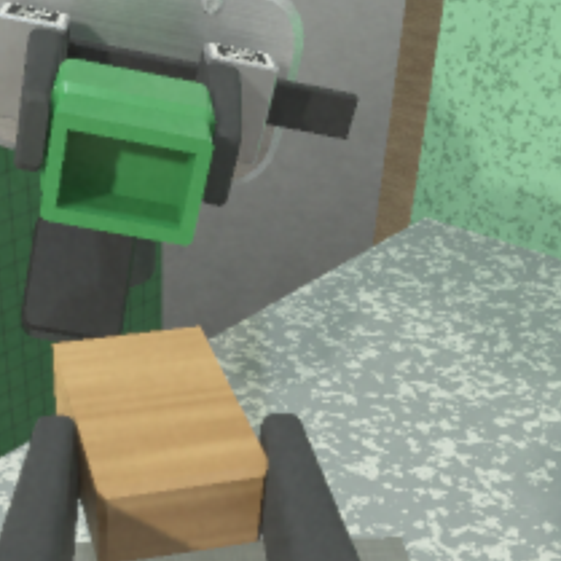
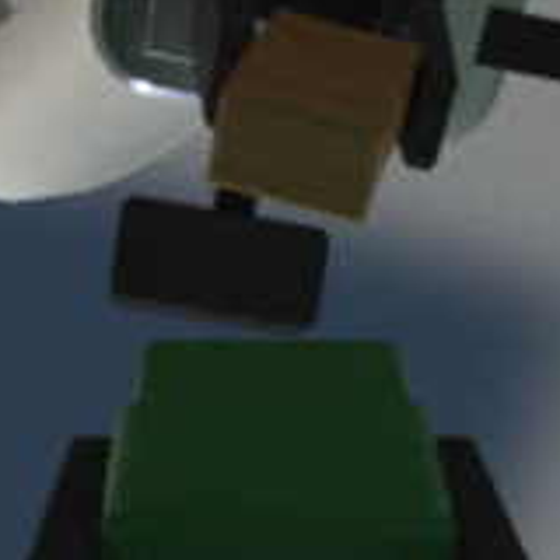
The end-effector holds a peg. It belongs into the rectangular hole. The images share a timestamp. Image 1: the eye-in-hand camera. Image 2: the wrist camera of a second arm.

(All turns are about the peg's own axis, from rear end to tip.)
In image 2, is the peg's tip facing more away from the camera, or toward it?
toward
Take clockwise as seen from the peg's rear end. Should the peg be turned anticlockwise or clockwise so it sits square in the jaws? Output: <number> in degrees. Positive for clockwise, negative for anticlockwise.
-0.9
